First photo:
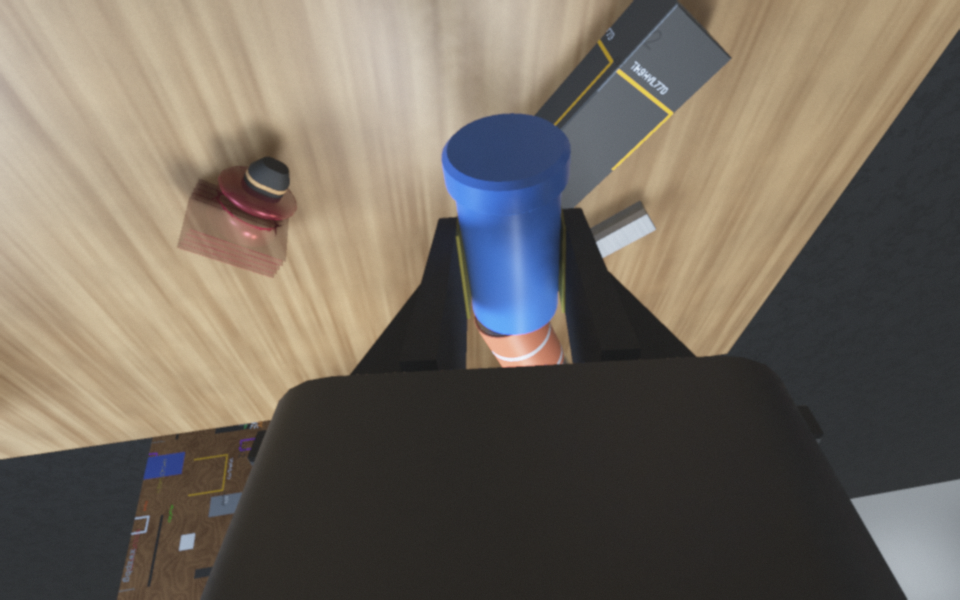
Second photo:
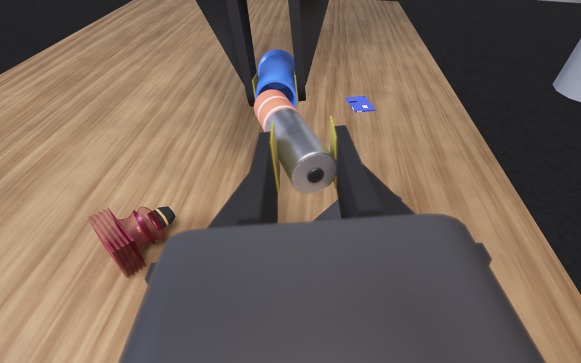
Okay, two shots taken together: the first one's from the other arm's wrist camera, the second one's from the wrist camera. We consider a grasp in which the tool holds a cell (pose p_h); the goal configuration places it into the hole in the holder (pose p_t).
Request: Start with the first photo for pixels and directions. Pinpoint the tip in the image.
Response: [505, 309]
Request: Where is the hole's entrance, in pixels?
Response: [514, 300]
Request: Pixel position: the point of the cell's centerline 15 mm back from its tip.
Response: [523, 340]
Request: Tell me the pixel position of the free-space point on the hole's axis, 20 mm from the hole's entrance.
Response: [517, 345]
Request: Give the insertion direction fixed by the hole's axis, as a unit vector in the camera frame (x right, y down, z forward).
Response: [-0.10, -0.64, -0.76]
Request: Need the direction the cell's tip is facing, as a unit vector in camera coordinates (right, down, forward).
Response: [-0.38, -0.61, -0.69]
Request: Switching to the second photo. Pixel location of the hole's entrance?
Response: [275, 99]
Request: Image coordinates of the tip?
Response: [271, 106]
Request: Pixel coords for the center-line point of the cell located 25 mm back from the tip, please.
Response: [284, 127]
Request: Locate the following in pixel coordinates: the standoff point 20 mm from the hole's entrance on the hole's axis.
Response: [274, 117]
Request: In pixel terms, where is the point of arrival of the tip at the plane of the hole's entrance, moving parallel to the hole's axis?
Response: [271, 102]
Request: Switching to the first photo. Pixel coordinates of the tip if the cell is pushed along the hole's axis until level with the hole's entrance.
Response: [504, 297]
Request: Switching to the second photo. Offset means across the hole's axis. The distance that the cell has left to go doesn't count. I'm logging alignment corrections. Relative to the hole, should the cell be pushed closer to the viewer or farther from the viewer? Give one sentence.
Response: It should be pushed closer to the viewer.
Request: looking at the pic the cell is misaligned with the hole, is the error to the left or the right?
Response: to the left
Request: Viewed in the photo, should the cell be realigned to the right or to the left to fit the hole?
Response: Right
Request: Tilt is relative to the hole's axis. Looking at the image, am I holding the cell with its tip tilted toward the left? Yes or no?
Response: Yes
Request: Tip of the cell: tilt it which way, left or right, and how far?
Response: 16° to the right
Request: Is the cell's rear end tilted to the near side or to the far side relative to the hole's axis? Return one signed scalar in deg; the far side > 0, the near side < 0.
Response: -5
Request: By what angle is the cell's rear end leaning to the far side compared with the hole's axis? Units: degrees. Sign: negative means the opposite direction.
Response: -5
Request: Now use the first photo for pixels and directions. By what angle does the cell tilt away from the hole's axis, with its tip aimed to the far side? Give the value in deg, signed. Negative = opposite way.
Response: +1
